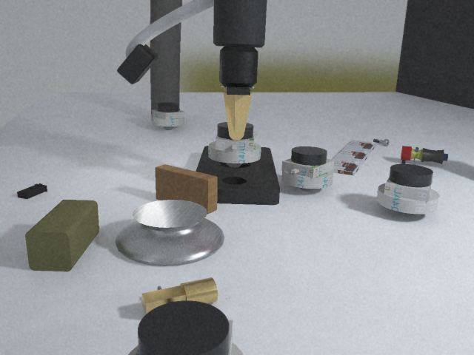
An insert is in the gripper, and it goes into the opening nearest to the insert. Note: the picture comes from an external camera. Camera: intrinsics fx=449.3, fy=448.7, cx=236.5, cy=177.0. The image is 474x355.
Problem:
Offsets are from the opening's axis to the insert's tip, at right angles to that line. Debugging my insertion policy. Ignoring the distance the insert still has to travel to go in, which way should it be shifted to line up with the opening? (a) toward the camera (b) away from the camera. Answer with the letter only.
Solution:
a
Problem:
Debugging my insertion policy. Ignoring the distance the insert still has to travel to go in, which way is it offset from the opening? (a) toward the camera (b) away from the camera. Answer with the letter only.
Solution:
b
